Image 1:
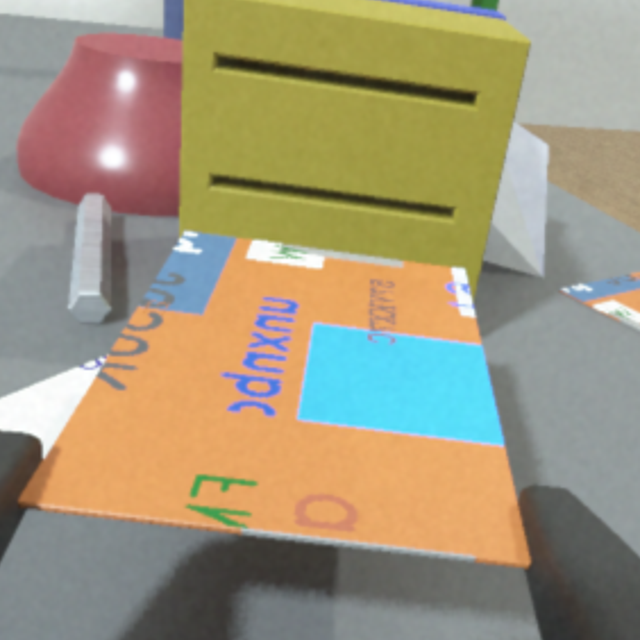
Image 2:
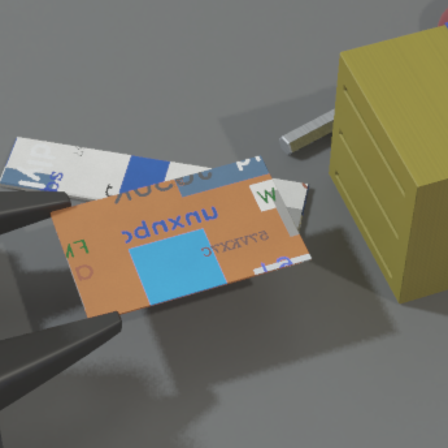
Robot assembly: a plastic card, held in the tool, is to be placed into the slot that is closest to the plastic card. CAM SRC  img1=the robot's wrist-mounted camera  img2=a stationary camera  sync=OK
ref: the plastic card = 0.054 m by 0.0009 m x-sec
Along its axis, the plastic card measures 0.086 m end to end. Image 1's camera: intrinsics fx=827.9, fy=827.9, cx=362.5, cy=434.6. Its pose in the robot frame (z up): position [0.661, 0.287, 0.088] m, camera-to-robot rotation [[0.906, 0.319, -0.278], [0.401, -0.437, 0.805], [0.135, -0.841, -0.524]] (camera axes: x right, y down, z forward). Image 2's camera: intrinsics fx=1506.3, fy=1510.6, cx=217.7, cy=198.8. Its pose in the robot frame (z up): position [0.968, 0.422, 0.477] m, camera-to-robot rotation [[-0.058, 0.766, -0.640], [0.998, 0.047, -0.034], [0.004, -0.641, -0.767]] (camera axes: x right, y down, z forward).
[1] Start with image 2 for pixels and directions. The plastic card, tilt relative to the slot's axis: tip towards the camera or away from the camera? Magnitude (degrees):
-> 1° towards

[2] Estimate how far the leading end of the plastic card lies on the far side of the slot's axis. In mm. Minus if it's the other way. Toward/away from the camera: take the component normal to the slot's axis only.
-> 0.5
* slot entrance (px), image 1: x=333, y=198
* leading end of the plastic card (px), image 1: x=326, y=252
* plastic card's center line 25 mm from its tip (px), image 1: x=317, y=304
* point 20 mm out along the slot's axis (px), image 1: x=329, y=226
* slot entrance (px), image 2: x=367, y=182
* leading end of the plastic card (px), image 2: x=285, y=206
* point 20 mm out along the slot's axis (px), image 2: x=320, y=195
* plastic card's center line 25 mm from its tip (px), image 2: x=224, y=223
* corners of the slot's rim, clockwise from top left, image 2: x=340, y=130, x=397, y=233, x=397, y=237, x=339, y=134
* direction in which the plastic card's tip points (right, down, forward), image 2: [0.94, -0.26, 0.21]
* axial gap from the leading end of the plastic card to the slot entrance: 34.2 mm
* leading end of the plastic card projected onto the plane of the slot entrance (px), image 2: x=367, y=183
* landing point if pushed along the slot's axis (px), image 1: x=333, y=201

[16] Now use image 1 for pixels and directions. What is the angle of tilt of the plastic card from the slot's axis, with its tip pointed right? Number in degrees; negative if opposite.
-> 0

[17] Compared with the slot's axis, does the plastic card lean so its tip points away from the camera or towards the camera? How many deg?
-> 1° towards
